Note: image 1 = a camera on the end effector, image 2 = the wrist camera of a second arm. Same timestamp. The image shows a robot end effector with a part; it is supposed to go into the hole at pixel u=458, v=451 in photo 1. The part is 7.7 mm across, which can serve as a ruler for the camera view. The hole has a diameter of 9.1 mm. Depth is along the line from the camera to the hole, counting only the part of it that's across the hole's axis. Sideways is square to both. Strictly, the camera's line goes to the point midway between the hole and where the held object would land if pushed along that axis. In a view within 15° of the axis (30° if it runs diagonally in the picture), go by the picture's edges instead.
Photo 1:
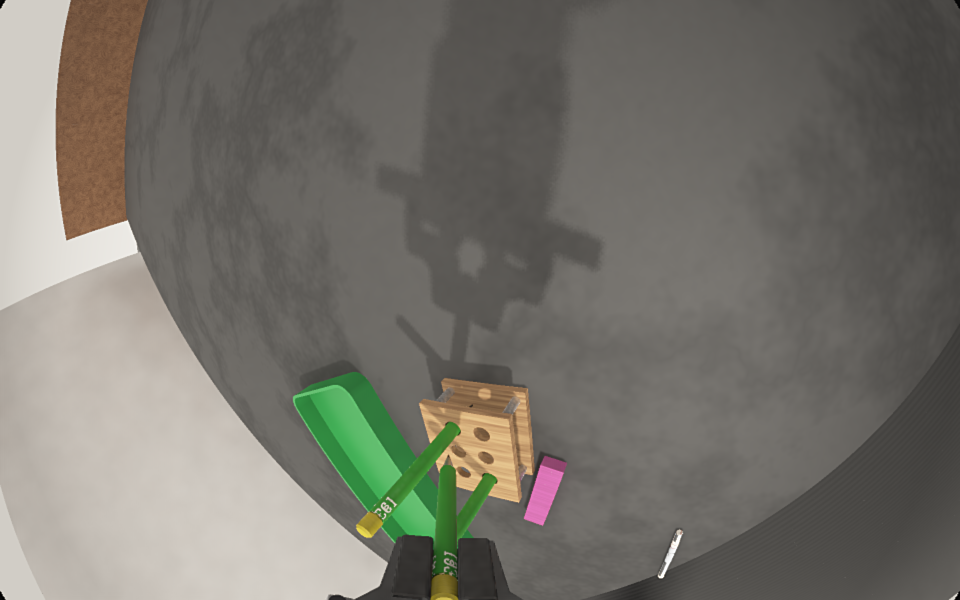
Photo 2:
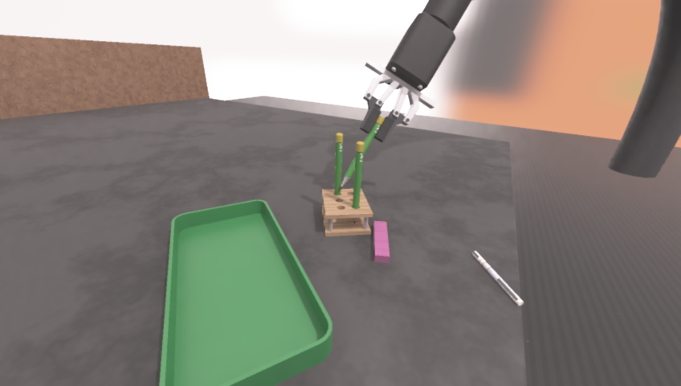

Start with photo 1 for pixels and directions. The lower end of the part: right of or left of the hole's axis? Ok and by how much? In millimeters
Left, 3.0 mm

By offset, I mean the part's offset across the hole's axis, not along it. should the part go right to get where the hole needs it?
yes
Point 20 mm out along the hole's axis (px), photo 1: (439, 476)
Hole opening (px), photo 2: (339, 200)

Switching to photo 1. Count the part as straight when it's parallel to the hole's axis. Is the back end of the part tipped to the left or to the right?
right

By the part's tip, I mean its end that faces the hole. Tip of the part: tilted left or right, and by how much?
Left by 16°
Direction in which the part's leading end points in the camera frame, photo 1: [-0.07, -0.03, 1.00]
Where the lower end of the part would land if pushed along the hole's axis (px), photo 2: (339, 197)
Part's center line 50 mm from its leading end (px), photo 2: (361, 152)
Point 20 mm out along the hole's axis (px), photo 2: (339, 184)
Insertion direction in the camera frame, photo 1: [0.43, -0.33, 0.84]

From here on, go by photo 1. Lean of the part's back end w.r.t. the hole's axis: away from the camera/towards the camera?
Towards

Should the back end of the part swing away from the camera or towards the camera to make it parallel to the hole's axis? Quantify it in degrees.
Away, 32°

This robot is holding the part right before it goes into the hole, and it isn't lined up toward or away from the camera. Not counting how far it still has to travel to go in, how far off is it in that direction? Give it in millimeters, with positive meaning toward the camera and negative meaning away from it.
+6.2 mm
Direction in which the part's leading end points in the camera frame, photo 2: [-0.50, 0.86, 0.08]
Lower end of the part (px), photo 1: (448, 455)
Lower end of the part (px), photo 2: (339, 189)
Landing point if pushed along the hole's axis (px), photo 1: (458, 443)
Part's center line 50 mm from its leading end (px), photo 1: (446, 512)

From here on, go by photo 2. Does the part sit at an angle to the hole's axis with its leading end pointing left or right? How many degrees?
Left, 28°
